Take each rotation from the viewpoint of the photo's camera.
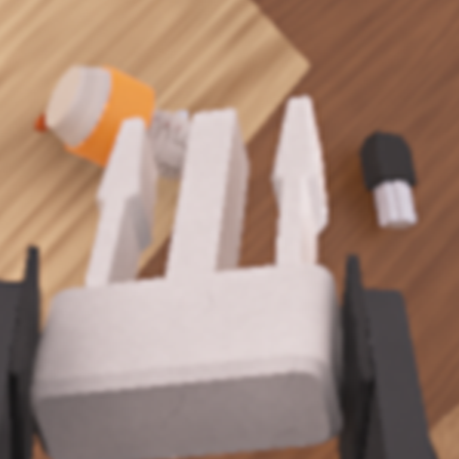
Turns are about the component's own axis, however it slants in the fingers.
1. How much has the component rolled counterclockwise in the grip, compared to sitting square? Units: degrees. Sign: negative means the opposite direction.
13.8
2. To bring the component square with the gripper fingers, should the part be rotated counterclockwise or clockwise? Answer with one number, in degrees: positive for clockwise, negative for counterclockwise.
13.8
